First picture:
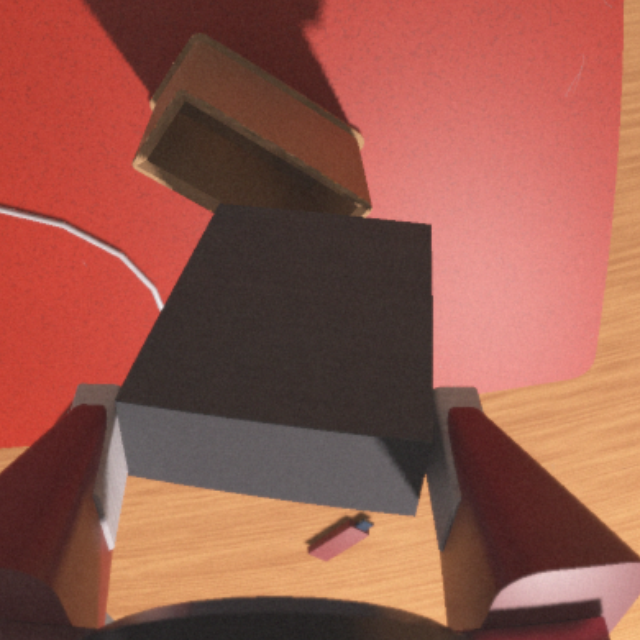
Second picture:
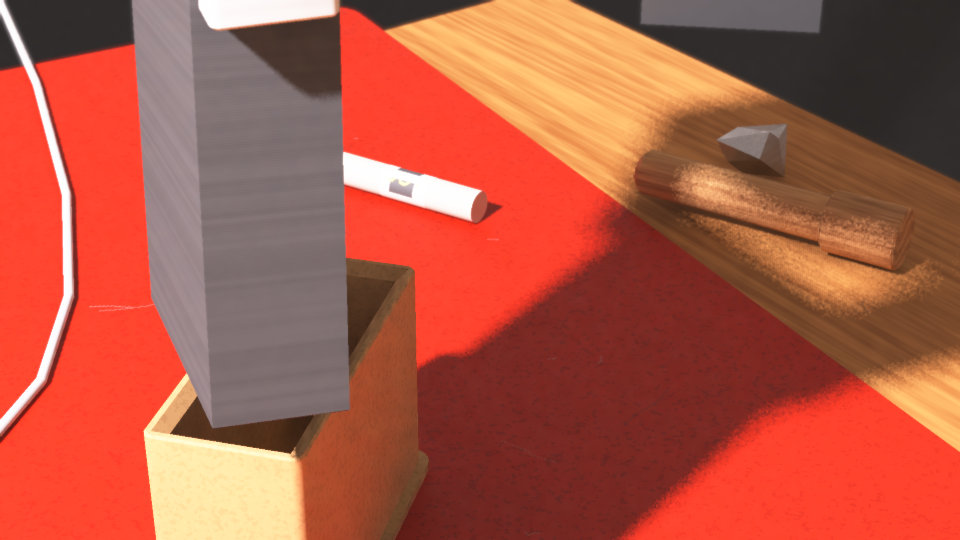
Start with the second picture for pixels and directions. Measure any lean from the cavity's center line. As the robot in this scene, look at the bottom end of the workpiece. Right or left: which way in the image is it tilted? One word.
left
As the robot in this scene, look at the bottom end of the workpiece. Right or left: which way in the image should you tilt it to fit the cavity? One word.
right
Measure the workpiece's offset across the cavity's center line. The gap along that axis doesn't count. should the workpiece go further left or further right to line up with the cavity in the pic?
further right
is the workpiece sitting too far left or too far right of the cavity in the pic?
too far left
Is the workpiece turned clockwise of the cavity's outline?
No.
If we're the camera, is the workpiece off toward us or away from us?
toward us
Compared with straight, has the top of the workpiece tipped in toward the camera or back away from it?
It has tipped 10 degrees back away from the camera.
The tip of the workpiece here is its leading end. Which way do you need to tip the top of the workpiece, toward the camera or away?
toward
